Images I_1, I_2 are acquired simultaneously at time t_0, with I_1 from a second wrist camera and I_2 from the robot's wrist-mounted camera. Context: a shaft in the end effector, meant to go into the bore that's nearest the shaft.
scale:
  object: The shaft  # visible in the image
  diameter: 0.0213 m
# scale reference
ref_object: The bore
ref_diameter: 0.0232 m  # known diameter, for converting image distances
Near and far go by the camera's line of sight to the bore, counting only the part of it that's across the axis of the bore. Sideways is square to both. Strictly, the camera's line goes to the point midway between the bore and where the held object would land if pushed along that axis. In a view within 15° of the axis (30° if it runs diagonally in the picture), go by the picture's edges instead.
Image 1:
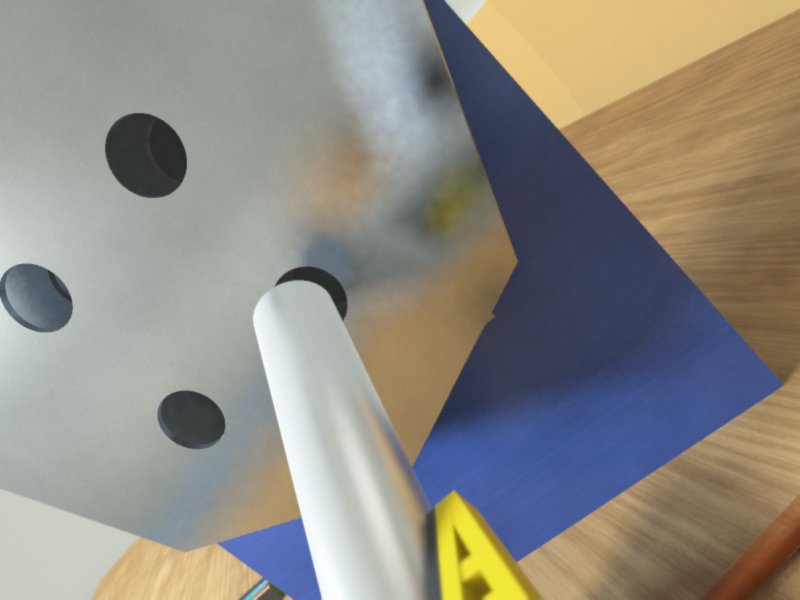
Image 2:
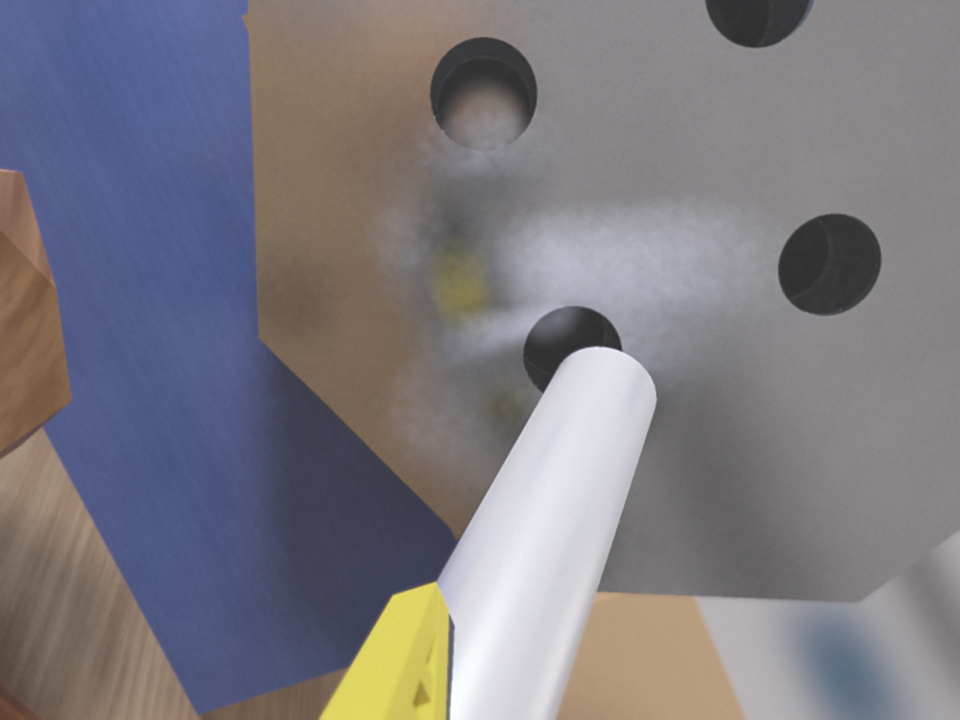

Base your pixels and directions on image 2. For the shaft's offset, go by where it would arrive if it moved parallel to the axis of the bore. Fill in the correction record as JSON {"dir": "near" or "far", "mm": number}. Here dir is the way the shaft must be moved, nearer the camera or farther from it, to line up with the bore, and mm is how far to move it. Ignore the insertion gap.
{"dir": "near", "mm": 4.5}
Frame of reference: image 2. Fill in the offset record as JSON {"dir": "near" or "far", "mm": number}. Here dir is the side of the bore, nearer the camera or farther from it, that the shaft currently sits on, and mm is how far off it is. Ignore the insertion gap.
{"dir": "far", "mm": 4.5}
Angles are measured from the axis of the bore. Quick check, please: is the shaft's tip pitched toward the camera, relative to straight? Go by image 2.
Yes
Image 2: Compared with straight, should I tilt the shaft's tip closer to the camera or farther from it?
Farther from the camera.
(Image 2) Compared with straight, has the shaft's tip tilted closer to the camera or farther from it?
Closer to the camera.
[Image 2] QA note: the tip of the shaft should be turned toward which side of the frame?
Left
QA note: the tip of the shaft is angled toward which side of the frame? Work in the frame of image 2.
Right
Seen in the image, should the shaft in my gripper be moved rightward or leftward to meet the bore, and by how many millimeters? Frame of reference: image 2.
Leftward, 2.1 mm
